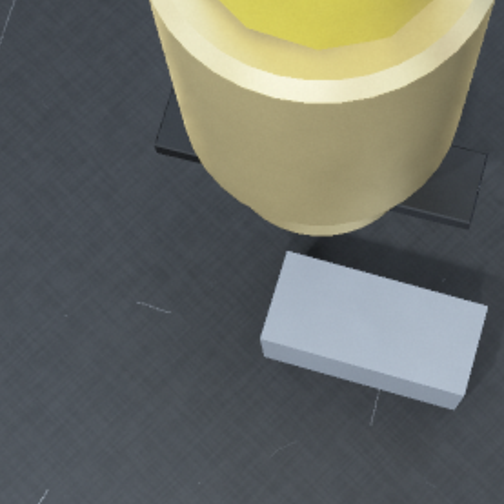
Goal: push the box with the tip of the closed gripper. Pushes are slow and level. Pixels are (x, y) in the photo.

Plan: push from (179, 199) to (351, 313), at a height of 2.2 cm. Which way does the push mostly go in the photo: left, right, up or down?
right

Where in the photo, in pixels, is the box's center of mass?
(372, 332)

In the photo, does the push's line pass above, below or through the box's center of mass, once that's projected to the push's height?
Through it

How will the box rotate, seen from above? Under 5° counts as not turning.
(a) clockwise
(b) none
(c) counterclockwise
b
